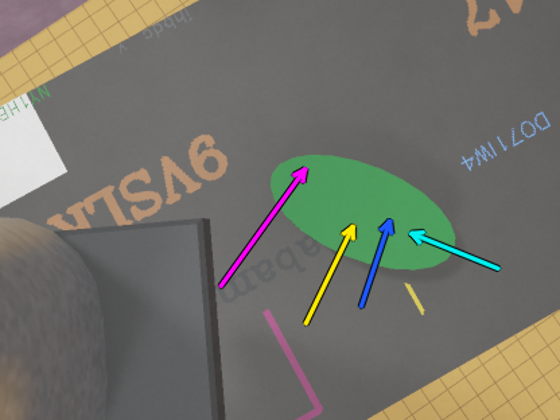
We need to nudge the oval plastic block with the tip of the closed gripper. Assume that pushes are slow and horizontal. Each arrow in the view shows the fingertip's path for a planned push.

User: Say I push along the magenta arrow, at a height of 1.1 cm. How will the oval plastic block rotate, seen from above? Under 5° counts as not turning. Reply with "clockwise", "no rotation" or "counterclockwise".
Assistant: clockwise

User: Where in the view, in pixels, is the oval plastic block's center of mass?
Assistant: (359, 212)

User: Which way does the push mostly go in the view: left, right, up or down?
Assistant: up

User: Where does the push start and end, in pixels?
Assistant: From (220, 286) to (304, 169)
